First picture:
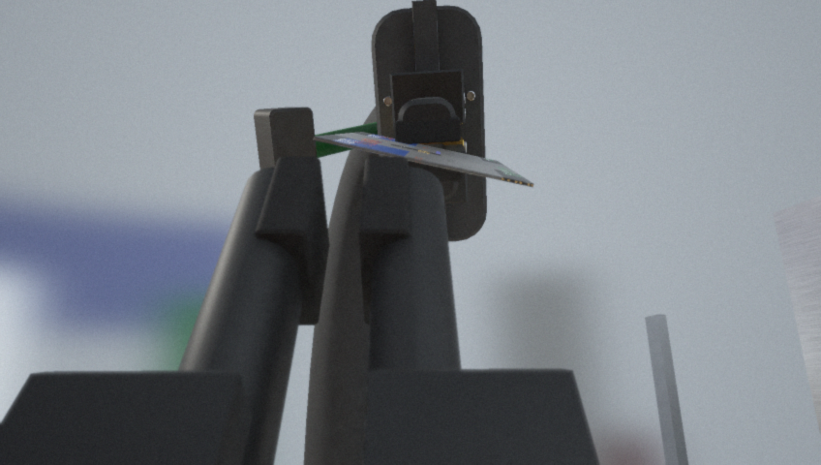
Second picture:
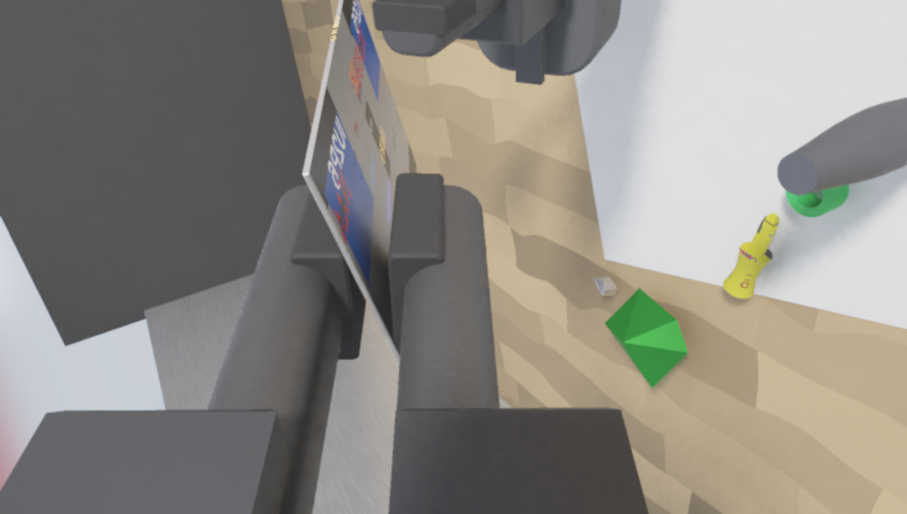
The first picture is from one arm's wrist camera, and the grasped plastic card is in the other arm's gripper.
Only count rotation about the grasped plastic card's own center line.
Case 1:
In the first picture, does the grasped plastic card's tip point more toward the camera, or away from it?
toward

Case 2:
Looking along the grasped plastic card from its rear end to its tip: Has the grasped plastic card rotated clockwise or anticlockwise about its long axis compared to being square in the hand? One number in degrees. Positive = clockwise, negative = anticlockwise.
-15.2

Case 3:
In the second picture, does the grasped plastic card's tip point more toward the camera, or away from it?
away
